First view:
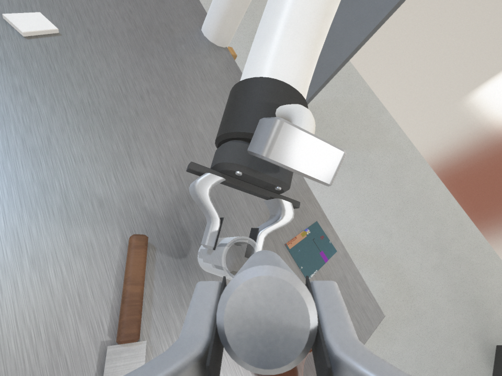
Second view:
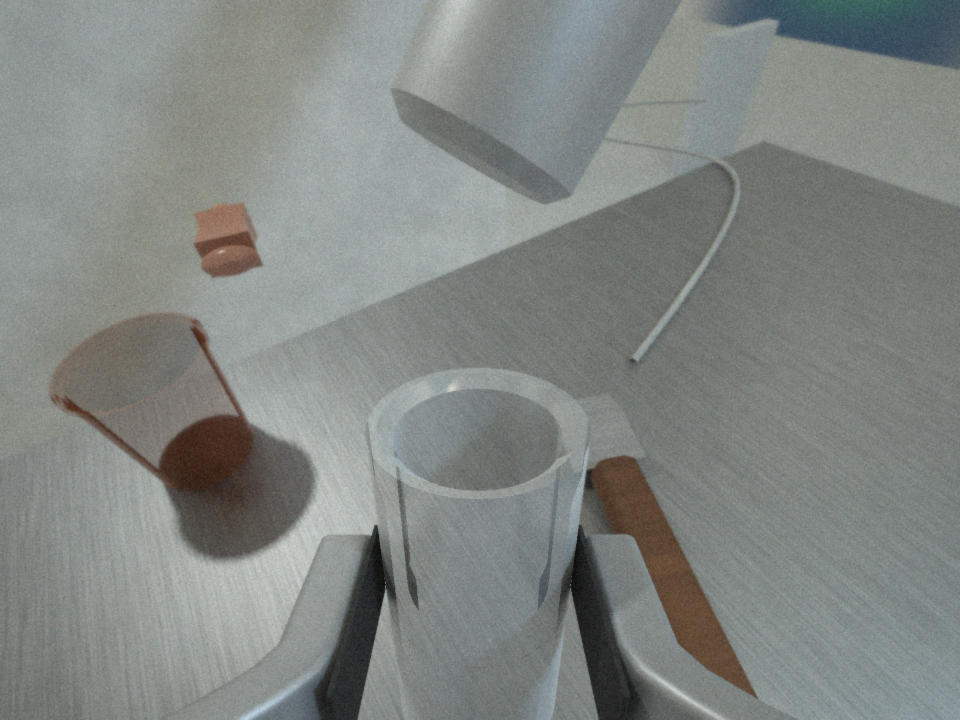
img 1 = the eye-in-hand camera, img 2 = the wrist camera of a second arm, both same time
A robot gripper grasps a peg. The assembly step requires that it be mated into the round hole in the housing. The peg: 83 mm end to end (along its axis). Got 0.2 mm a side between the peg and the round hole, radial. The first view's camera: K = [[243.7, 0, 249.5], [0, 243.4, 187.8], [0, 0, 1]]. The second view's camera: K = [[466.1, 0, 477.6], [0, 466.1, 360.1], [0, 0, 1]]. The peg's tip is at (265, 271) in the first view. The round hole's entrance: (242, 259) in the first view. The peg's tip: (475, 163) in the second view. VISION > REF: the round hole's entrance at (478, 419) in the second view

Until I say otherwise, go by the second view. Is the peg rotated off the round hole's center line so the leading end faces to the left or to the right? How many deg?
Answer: 28 degrees left
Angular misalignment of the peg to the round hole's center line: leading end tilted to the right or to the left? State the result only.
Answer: Left
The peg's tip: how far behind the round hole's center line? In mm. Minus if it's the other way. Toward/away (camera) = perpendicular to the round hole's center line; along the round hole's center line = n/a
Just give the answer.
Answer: 4.9
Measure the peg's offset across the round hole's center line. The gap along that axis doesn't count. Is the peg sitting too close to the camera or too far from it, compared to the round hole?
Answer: Too far
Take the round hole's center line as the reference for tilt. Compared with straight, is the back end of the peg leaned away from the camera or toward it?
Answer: Away from the camera
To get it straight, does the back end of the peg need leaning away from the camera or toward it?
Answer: Toward the camera
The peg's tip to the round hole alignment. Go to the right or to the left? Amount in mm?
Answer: 0.3 mm right
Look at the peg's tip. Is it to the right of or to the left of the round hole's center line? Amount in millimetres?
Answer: 0.3 mm left
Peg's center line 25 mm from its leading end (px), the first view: (265, 278)
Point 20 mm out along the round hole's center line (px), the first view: (256, 260)
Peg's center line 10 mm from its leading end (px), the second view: (518, 75)
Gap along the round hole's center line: 31.8 mm
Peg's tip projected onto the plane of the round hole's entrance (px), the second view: (475, 400)
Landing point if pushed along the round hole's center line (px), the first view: (241, 266)
